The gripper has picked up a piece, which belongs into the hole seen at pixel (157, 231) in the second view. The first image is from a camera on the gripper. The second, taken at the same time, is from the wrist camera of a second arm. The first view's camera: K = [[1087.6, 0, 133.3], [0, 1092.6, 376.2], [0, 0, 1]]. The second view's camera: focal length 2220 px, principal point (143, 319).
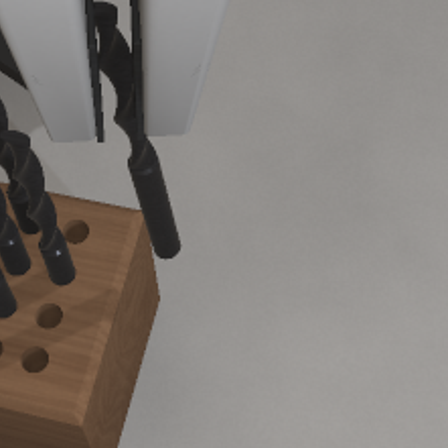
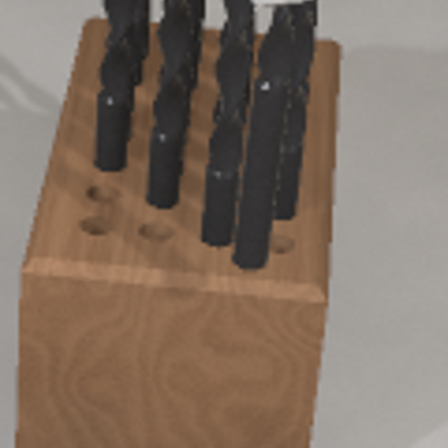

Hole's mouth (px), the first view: (48, 315)
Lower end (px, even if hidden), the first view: (167, 248)
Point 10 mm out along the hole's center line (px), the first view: (39, 293)
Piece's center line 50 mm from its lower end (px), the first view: (116, 66)
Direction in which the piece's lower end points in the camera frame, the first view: [0.17, 0.38, 0.91]
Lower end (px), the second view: (249, 264)
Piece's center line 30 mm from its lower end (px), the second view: (275, 63)
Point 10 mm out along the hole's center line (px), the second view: (161, 173)
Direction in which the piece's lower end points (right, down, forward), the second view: [-0.09, 0.86, 0.51]
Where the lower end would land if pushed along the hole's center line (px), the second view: (243, 317)
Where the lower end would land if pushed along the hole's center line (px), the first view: (170, 270)

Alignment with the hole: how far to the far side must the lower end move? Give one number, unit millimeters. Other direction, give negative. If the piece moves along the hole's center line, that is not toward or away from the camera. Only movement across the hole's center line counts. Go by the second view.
+20

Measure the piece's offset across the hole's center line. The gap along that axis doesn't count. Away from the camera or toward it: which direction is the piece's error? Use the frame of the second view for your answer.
Toward the camera.

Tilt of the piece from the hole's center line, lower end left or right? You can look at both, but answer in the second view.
Left

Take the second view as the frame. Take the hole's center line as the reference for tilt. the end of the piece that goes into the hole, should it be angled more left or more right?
right

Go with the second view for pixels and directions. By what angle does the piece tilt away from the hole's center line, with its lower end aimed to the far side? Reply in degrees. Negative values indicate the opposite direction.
-5

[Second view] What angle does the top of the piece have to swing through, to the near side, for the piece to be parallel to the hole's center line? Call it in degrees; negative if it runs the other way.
+5

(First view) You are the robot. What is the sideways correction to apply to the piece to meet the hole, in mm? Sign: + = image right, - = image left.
-24 mm

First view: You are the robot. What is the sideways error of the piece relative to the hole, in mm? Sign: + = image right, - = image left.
+24 mm
